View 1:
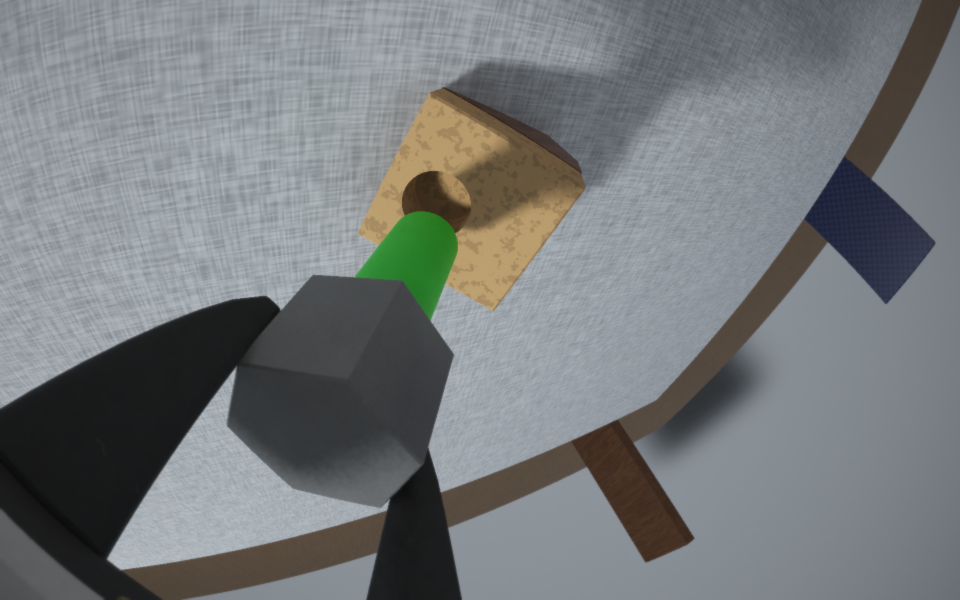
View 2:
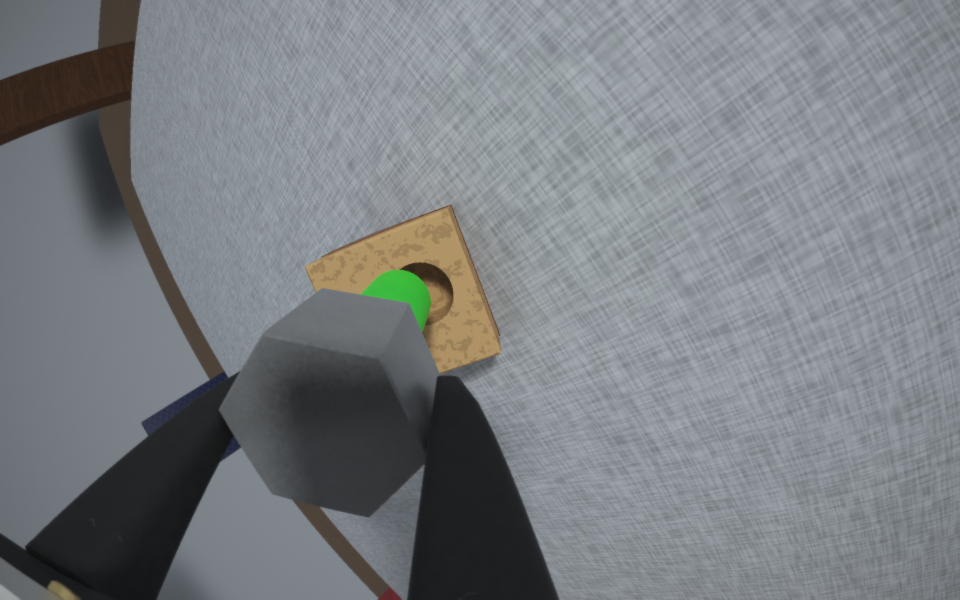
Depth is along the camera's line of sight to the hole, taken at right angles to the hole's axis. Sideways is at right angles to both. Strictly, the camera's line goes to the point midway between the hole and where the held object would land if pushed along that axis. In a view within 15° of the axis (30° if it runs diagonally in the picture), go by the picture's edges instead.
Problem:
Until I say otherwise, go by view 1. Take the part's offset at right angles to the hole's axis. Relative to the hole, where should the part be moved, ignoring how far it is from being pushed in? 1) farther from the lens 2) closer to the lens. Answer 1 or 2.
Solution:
2
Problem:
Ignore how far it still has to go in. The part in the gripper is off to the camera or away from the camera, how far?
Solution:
Away from the camera, 5.1 mm.
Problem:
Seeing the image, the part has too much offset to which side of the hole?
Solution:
The right
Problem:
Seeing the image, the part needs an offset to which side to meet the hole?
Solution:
The left
